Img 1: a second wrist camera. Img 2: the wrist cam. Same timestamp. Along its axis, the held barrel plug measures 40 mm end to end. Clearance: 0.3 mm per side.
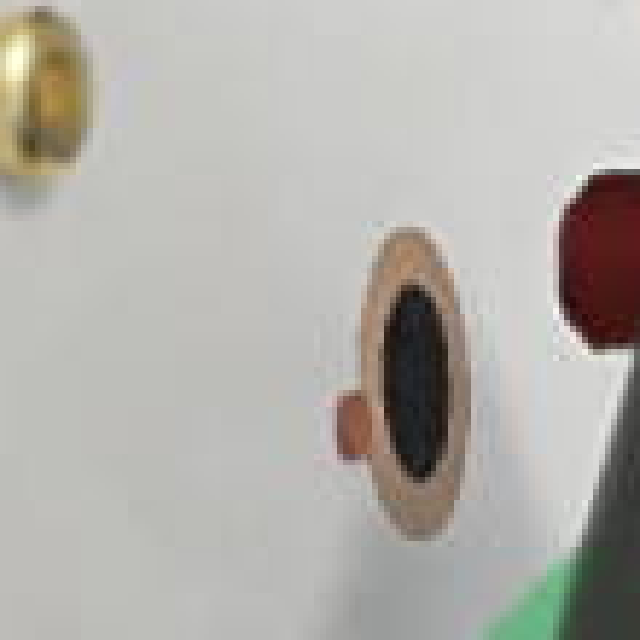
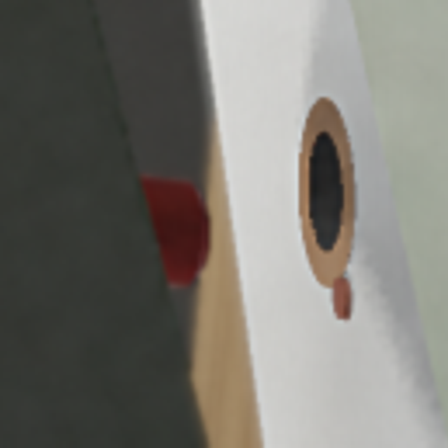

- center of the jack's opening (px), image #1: [415, 381]
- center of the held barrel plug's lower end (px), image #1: [573, 263]
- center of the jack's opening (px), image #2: [325, 191]
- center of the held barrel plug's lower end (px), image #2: [200, 235]
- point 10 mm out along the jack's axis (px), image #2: [137, 176]
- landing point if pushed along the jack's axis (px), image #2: [315, 244]
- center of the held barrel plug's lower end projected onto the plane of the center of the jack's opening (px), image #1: [388, 294]
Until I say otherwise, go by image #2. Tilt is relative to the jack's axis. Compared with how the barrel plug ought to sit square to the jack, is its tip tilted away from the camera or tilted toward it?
Away from the camera
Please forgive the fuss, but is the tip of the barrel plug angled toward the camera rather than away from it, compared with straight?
No
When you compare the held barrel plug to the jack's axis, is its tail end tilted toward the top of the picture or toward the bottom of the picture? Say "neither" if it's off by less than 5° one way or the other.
neither
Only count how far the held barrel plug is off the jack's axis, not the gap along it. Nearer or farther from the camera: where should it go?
nearer
